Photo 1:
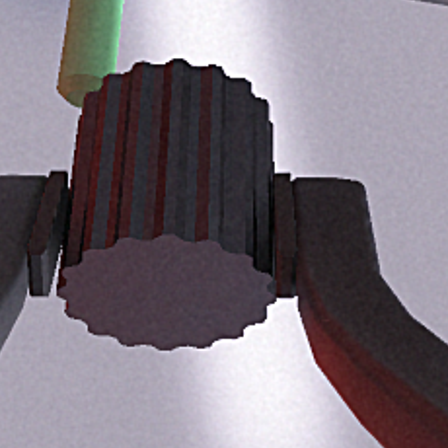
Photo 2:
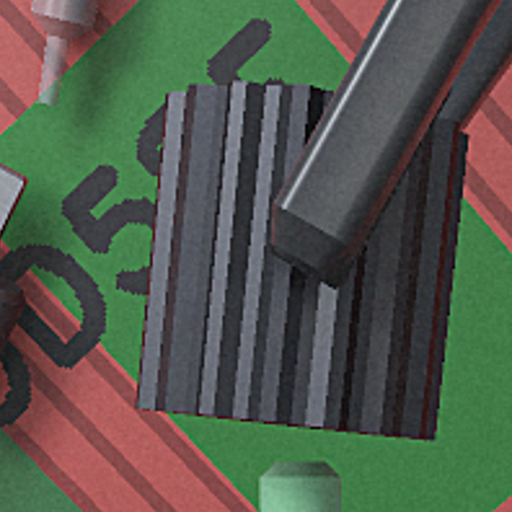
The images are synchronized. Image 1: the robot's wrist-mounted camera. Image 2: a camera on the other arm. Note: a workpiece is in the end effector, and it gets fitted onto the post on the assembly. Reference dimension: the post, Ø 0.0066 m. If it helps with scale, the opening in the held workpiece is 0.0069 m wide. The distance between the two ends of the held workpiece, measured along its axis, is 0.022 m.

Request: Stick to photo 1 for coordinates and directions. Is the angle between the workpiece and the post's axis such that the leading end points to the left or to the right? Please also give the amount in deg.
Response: 0°
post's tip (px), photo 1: (83, 99)
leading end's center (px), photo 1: (176, 122)
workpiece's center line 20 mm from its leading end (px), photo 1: (168, 275)
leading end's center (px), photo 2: (285, 424)
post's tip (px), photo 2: (300, 461)
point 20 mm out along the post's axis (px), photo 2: (300, 213)
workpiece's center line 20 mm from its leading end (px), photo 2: (314, 153)
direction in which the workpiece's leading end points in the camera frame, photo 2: [-0.11, 0.99, 0.07]
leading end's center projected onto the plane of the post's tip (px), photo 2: (285, 459)
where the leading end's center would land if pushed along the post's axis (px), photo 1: (177, 103)
